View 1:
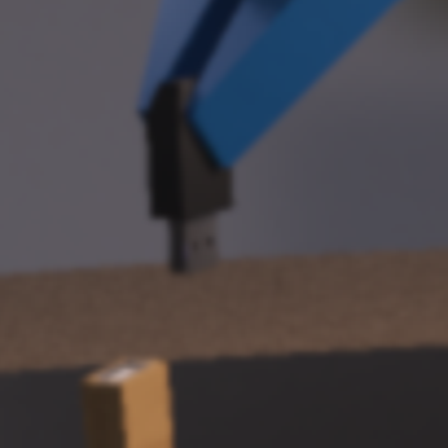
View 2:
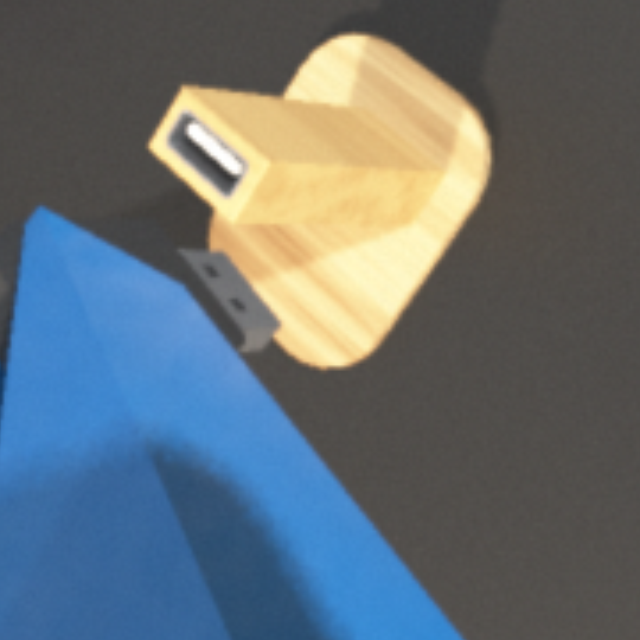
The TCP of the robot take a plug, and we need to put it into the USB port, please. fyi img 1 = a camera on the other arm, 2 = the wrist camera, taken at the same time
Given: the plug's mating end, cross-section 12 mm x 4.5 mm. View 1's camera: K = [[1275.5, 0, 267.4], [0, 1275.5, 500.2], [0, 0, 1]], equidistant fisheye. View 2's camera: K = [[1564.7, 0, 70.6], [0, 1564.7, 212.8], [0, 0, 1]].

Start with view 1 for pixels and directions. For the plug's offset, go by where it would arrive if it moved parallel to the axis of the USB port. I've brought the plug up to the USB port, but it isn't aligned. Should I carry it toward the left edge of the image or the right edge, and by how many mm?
The left edge, 16 mm
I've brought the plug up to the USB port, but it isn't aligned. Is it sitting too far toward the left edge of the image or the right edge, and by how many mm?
The right edge, 16 mm
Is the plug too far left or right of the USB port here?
right
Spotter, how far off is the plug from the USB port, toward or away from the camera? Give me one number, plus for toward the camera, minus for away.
-19 mm
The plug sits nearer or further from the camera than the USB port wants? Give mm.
Further, 19 mm.
